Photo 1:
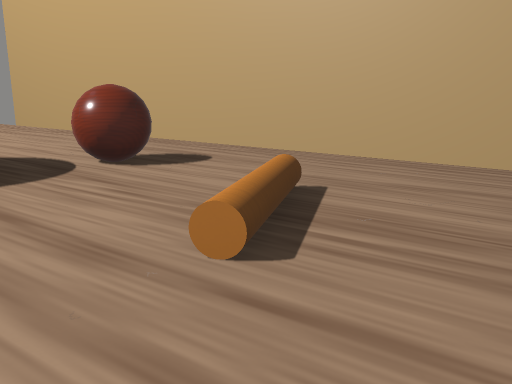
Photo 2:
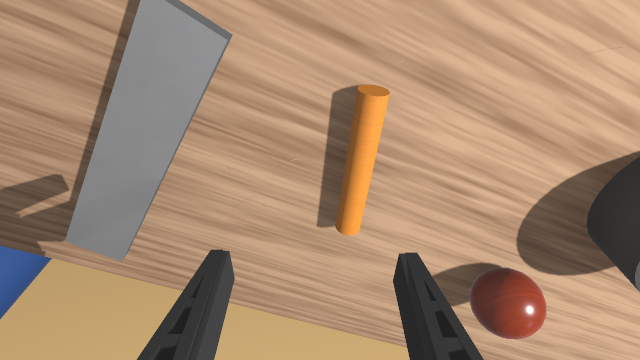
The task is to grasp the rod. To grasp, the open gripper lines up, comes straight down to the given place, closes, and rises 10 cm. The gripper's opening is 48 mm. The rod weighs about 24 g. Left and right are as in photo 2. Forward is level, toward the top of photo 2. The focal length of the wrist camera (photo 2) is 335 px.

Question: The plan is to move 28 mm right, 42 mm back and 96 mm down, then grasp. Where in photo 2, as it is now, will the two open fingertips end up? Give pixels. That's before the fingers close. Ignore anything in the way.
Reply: (324, 186) and (404, 187)

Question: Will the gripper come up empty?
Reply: Yes

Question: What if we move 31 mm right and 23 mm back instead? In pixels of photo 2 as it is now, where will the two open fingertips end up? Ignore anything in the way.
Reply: (337, 310) and (480, 312)

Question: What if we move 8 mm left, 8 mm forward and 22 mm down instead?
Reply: (218, 195) and (362, 198)
